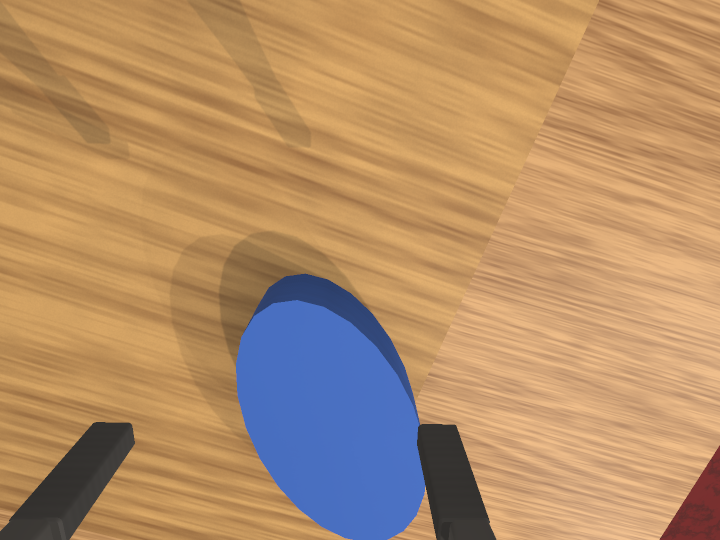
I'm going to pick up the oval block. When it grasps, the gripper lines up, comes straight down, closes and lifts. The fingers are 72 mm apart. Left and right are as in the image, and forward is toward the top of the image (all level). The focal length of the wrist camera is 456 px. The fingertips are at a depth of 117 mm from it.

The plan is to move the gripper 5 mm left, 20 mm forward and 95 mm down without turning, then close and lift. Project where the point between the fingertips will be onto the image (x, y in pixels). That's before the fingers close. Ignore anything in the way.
(297, 256)

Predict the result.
The fingers miss it, and close on air.

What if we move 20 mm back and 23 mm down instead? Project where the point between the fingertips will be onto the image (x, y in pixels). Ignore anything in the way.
(291, 440)

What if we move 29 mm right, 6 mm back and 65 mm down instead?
(376, 340)

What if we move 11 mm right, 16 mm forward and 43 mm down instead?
(328, 310)

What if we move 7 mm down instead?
(280, 417)

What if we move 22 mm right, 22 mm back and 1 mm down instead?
(362, 498)

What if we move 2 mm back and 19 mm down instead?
(287, 399)

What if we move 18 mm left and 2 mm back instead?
(206, 440)
